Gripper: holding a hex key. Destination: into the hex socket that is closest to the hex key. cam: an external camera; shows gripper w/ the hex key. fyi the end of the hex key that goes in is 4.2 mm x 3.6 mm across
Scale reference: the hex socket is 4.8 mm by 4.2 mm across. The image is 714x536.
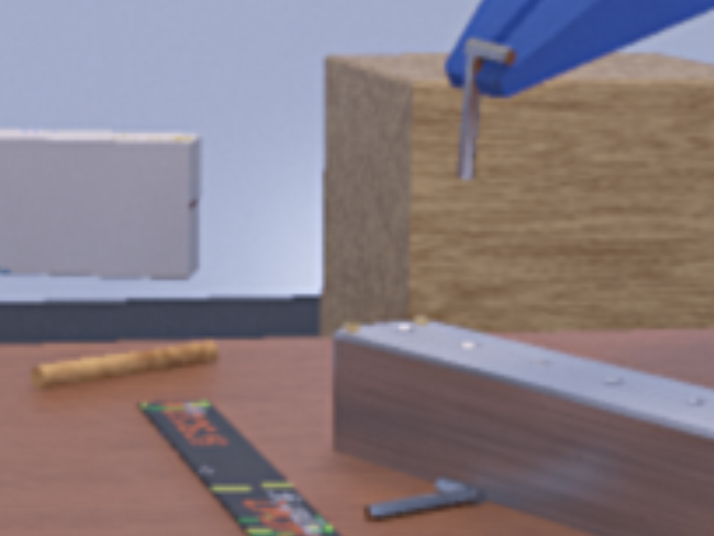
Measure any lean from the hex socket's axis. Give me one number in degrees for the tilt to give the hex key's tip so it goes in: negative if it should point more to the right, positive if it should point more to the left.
-4°
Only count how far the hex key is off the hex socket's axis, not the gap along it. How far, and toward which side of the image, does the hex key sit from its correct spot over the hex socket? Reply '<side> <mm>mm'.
left 2.1mm
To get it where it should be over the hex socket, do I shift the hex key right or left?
right
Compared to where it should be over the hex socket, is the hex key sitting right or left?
left
